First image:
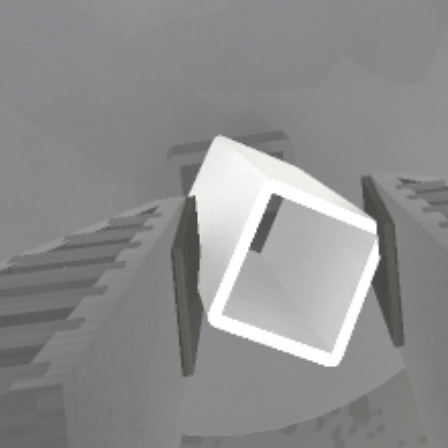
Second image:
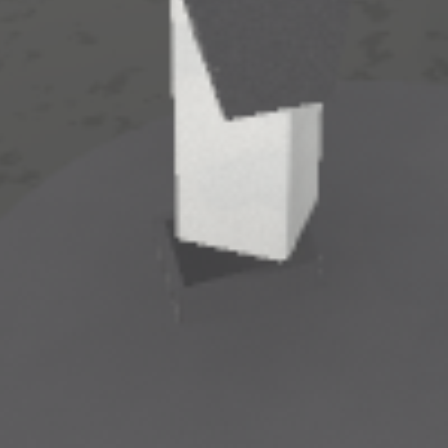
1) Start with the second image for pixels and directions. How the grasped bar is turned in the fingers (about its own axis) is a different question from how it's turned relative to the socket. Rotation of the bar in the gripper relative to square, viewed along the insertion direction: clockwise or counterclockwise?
Clockwise
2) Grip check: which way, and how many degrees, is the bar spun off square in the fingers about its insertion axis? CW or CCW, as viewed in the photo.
CW 29.6°
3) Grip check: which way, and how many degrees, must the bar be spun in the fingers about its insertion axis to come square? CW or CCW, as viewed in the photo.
CCW 29.6°
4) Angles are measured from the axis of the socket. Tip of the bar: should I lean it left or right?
Right.
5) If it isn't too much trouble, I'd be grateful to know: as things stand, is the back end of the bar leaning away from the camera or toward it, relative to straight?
Toward
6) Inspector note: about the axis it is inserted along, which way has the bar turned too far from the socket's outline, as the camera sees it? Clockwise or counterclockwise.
clockwise
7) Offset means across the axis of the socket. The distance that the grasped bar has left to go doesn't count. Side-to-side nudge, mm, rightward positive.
-3.6 mm
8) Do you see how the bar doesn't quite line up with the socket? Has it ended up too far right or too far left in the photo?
It's ended up too far right.
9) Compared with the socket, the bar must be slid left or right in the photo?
Left
